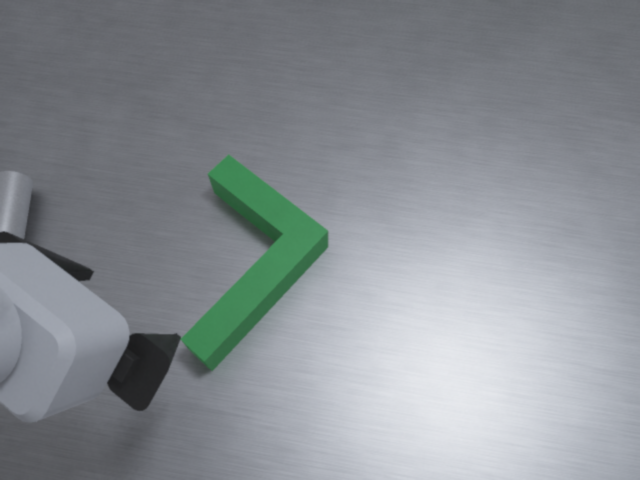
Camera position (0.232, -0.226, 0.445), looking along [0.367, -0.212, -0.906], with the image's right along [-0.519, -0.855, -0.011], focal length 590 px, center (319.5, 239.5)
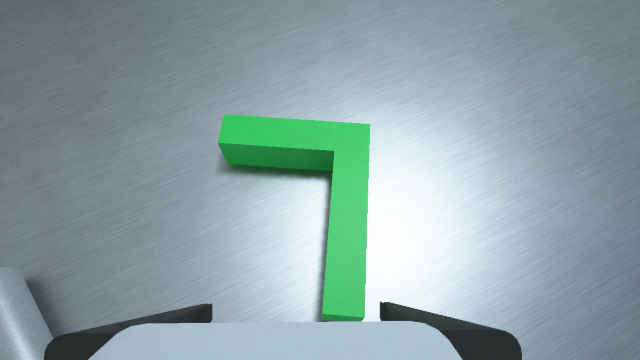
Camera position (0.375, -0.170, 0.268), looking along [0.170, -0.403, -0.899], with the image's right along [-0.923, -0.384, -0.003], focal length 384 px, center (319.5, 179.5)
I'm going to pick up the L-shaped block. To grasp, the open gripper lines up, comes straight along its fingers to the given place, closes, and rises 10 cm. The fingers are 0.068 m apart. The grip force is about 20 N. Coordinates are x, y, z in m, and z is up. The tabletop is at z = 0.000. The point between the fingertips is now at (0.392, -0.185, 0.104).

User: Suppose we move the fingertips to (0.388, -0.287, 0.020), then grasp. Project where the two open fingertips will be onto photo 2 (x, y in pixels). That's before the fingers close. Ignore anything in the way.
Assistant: (319, 189) and (414, 188)

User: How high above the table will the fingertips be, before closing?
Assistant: 0.020 m

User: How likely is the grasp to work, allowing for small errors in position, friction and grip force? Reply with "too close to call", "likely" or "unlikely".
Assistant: likely

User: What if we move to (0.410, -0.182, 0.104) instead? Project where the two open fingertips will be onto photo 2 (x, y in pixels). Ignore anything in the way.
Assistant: (170, 301) and (335, 299)

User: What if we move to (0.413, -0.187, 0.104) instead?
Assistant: (169, 287) and (331, 285)
